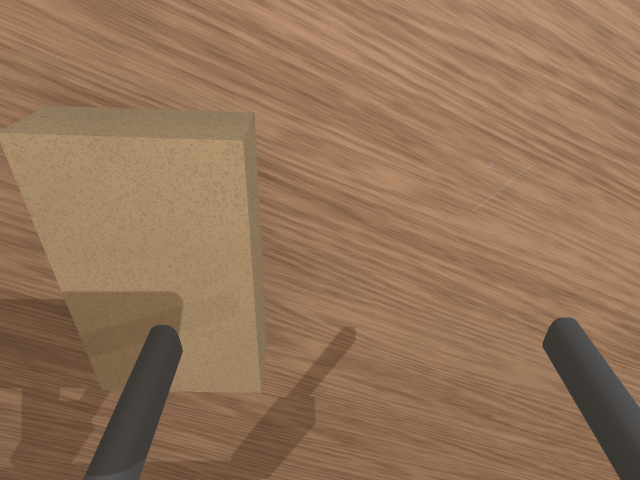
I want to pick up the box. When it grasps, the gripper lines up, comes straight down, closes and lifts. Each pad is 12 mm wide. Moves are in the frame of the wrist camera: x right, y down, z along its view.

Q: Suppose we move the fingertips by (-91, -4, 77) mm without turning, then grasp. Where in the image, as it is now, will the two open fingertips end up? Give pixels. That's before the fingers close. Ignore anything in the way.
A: (34, 287) and (243, 283)

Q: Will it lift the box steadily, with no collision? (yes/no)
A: no

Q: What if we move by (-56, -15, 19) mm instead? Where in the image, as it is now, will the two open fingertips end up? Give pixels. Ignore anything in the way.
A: (18, 273) and (325, 267)

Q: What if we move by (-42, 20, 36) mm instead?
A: (94, 370) and (364, 366)

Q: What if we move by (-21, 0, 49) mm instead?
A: (170, 306) and (417, 302)
